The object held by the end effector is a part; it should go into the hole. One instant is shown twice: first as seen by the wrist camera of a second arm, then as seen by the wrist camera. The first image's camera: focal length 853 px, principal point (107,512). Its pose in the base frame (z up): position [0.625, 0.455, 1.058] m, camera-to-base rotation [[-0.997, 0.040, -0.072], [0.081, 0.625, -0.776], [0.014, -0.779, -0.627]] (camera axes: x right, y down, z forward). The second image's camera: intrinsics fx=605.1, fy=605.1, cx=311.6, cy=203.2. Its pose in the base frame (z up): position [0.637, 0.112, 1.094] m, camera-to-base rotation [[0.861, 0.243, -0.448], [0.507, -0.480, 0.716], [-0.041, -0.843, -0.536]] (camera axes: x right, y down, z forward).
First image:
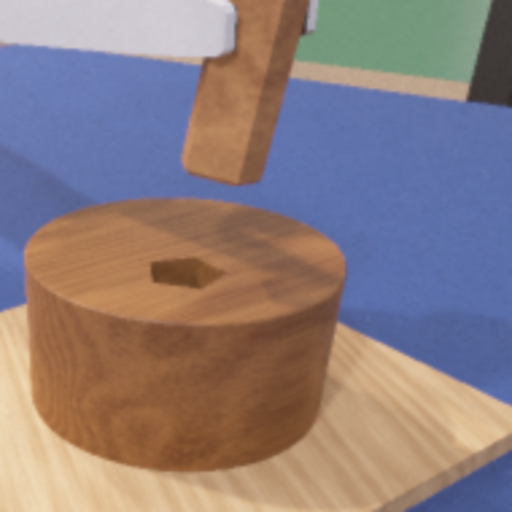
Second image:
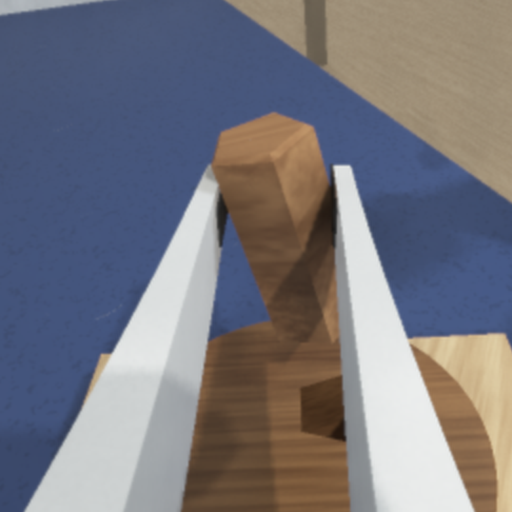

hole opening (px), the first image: (185,272)
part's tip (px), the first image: (217,176)
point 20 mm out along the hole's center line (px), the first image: (190,206)
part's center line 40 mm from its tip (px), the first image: (256,13)
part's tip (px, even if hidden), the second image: (317,317)
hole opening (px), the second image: (336,407)
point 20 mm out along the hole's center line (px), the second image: (335,357)
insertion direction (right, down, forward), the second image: [0.04, 0.84, 0.54]
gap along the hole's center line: 29.2 mm
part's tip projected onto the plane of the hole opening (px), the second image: (321,391)
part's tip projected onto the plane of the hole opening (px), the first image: (208,275)

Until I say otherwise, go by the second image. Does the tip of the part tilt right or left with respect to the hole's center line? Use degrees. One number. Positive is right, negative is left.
+12

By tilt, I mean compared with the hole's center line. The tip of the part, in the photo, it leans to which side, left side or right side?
right

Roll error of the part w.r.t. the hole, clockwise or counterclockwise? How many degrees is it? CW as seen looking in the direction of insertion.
clockwise, 1°

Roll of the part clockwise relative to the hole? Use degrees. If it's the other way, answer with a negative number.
+1

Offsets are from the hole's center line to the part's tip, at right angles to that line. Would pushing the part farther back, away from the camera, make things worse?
Yes

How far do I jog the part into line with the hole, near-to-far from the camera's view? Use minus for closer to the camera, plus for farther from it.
-5.8 mm
